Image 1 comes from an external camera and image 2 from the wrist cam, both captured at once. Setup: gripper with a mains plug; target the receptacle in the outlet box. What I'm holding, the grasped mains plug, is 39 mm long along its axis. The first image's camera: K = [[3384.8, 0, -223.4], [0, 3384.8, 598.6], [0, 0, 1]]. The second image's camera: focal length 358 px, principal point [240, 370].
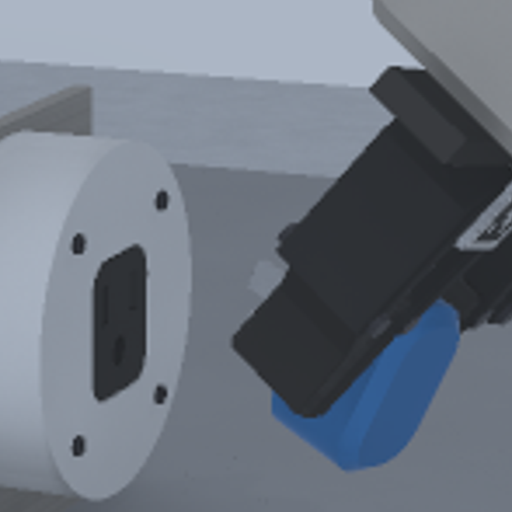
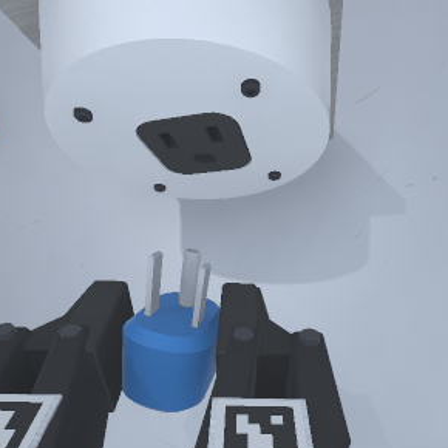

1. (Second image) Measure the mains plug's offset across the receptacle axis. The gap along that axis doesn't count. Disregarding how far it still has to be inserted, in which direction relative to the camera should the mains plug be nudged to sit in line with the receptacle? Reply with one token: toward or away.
away
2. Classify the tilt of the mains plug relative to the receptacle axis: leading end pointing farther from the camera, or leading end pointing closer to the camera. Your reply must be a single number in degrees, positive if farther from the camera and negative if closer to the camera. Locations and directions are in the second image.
-27
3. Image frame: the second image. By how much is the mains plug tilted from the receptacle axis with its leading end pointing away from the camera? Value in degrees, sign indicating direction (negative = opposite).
-27
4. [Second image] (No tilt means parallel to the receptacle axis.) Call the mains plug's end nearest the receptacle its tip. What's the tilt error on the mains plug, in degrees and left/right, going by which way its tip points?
8° right
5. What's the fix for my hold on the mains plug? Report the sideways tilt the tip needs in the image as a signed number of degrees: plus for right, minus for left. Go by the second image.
-8°
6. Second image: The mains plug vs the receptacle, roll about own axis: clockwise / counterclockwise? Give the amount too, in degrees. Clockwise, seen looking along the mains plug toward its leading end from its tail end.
5° clockwise
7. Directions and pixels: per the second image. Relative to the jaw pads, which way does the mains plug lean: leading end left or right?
right
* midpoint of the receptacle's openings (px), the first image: [120, 323]
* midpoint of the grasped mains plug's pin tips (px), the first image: [263, 291]
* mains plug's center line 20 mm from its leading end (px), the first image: [336, 345]
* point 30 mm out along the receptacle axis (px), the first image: [258, 339]
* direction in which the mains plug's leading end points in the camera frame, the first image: [-0.64, -0.57, 0.52]
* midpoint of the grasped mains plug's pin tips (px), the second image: [186, 255]
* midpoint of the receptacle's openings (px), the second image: [197, 149]
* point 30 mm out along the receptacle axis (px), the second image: [199, 259]
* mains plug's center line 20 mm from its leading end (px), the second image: [178, 325]
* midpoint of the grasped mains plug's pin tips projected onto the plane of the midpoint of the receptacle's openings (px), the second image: [183, 128]
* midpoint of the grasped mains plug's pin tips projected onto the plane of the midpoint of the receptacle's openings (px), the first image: [120, 275]
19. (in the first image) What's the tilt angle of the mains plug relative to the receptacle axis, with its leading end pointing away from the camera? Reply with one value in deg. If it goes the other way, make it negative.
10
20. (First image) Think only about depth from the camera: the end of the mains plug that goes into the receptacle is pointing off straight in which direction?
Away from the camera
